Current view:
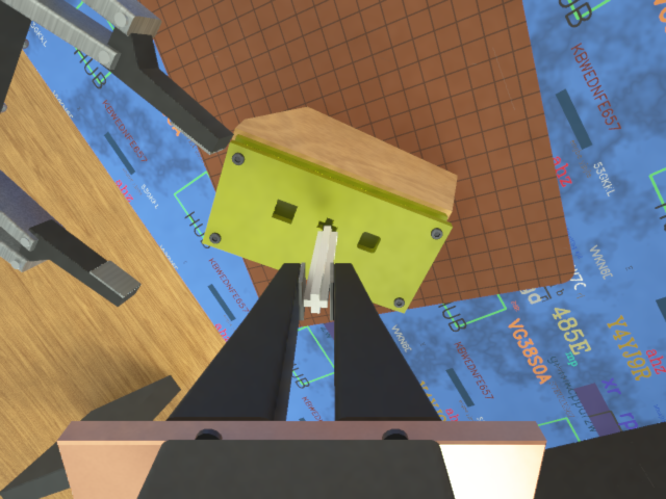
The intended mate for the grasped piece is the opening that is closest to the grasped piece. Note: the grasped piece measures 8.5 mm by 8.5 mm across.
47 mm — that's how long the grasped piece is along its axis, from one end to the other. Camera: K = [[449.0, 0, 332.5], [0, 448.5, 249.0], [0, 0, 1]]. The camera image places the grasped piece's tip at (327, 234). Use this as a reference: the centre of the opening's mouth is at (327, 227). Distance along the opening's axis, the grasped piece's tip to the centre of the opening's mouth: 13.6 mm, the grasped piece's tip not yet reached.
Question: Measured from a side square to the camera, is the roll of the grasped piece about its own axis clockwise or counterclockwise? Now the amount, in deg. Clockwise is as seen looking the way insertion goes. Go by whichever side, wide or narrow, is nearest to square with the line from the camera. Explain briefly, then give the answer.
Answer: Across its leading end, its midline runs from (318, 234) to (337, 234)
Square to the camera, that would run from (318, 232) to (337, 236)
So it's rolled about 10° counterclockwise
Final answer: counterclockwise, 10°

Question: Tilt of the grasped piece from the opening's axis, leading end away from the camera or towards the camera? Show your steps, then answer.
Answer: Leading end at (327, 234)
30 mm back along its center line: (320, 274)
If it were straight, that would be at (323, 268)
The difference has a component of 7.3 px away from the camera
At about 2.28 px/mm, that's 7.3 / 2.28 = 3.2 mm
Its rear end leans asin(3.2 / 30) = 6° that way, so its leading end points towards the camera
Final answer: towards

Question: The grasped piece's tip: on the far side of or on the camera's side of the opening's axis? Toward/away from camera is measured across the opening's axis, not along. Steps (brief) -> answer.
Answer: Leading end at (327, 234), opening at (327, 227)
Gap along the axis ≈ 13.6 mm
Pushed straight in, it lands at (329, 222)
Its miss has a component of 5.4 px towards the camera
Scale that way ≈ 1.96 px/mm
Offset = 5.4 / 1.96 = 2.8 mm
Final answer: camera's side

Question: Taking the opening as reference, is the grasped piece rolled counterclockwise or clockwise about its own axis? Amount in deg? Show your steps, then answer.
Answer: Across its leading end, its midline runs from (318, 234) to (337, 234)
Matched to the opening, that would run from (318, 231) to (336, 237)
So it's rolled about 21° counterclockwise
Final answer: counterclockwise, 21°
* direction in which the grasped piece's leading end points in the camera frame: [0.08, -0.54, 0.84]
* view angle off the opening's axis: 24°
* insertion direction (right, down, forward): [0.04, -0.45, 0.89]
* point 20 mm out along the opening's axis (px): (324, 246)
